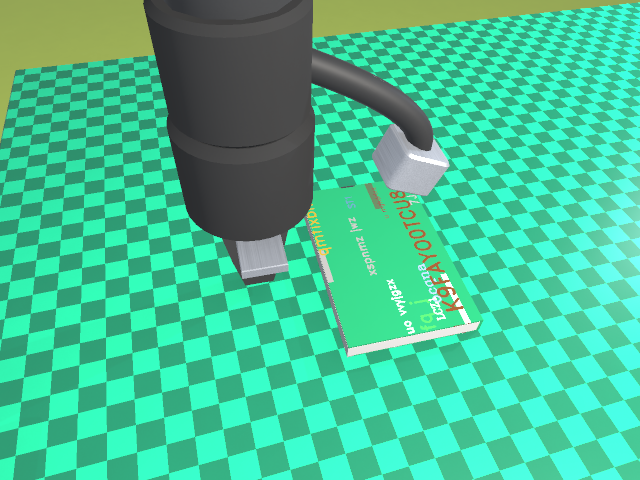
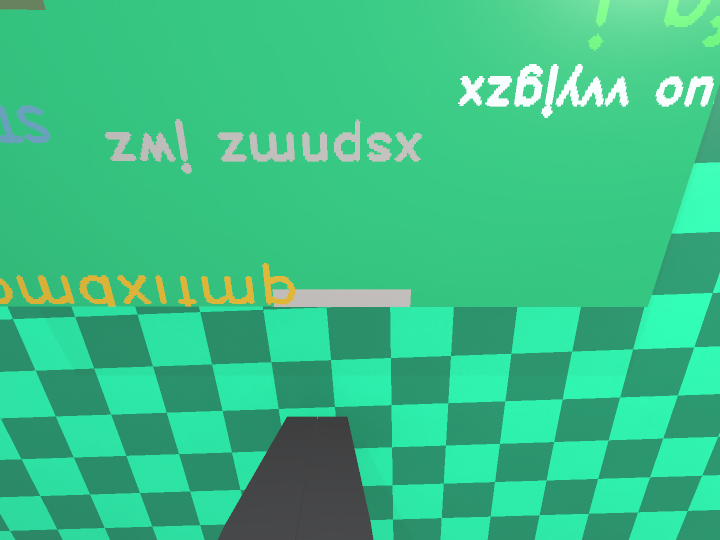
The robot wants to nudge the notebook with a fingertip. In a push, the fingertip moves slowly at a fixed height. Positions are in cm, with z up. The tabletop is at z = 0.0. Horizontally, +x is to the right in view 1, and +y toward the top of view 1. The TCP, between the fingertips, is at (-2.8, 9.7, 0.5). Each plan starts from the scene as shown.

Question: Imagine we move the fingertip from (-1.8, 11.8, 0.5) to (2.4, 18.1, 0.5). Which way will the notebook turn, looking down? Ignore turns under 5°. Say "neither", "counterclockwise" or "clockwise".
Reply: clockwise

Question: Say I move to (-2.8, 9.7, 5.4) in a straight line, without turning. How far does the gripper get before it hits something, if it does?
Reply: All the way

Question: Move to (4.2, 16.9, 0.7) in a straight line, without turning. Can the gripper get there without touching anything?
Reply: No.
